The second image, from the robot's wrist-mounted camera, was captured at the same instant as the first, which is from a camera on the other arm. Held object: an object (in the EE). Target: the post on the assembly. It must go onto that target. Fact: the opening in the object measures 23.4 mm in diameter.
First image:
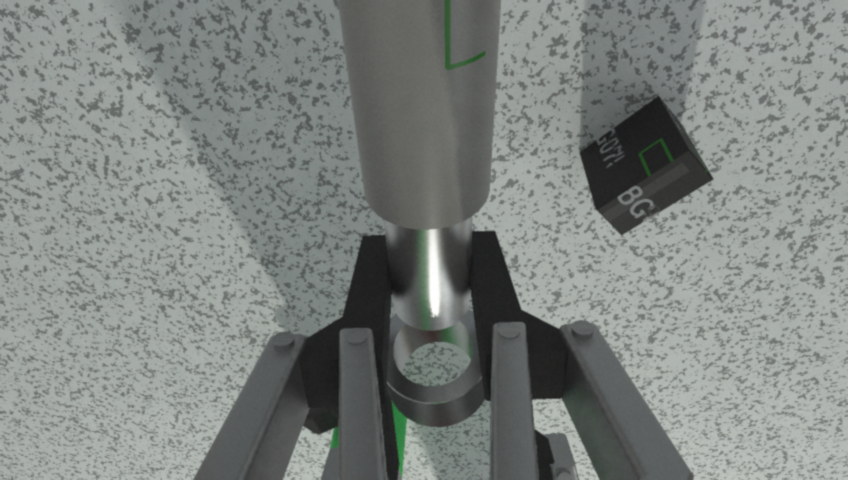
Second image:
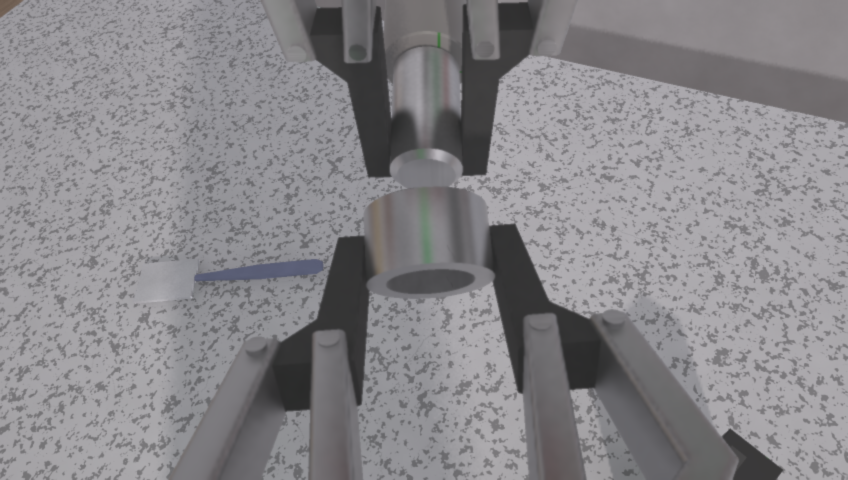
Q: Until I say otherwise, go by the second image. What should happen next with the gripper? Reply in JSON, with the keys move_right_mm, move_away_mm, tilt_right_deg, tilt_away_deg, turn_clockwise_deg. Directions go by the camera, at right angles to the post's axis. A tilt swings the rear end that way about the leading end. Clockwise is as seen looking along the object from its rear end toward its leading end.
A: {"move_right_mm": 0.2, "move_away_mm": 4.7, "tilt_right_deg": -4, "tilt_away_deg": -8, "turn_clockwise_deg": 0}

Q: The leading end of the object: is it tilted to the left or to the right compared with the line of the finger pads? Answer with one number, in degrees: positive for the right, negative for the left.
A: 0
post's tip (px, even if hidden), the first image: (431, 303)
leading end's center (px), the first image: (432, 348)
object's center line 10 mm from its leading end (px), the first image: (435, 362)
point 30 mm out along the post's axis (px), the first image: (433, 362)
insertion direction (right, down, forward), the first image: [-0.03, -0.70, -0.71]
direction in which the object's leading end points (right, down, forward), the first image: [-0.10, -0.58, -0.81]
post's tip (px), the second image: (426, 176)
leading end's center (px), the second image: (425, 211)
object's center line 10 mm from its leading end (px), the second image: (427, 246)
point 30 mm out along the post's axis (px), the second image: (426, 269)
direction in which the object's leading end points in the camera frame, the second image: [-0.07, -0.94, 0.34]
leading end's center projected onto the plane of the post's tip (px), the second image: (425, 166)
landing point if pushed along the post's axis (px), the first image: (431, 317)
